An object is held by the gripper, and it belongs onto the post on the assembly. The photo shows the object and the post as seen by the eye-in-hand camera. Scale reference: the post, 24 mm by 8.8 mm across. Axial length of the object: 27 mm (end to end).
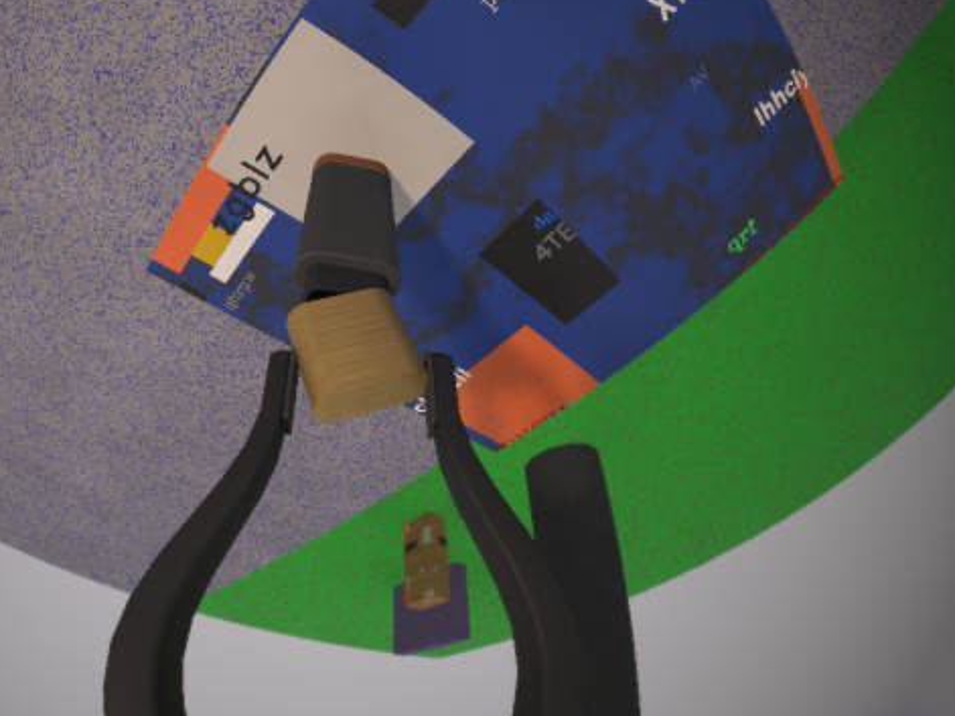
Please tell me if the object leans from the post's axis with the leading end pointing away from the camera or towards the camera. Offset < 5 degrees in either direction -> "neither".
Towards
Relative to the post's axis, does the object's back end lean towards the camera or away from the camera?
Away
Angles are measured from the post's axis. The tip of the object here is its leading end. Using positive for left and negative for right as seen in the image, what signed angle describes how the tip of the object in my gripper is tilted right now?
19°
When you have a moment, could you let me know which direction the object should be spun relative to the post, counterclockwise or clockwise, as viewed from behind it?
Clockwise
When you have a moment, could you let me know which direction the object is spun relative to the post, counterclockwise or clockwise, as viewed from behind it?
Counterclockwise
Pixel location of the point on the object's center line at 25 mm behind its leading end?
(369, 389)
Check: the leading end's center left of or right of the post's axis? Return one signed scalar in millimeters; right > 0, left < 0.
-2
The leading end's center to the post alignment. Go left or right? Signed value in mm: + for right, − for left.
2
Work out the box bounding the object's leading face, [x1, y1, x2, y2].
[286, 287, 390, 335]
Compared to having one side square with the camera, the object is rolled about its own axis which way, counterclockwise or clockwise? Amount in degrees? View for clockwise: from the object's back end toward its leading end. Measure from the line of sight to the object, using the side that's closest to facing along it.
Clockwise, 13 degrees
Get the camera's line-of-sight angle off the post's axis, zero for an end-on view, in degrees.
39 degrees
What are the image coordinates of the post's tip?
(345, 305)
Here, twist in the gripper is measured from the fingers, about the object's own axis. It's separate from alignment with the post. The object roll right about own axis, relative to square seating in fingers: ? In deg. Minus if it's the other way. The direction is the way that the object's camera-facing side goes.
1
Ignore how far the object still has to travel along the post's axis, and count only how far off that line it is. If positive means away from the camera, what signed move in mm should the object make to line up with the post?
+1 mm
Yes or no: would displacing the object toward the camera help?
No
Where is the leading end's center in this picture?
(339, 311)
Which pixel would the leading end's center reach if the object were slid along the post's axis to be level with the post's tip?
(340, 300)
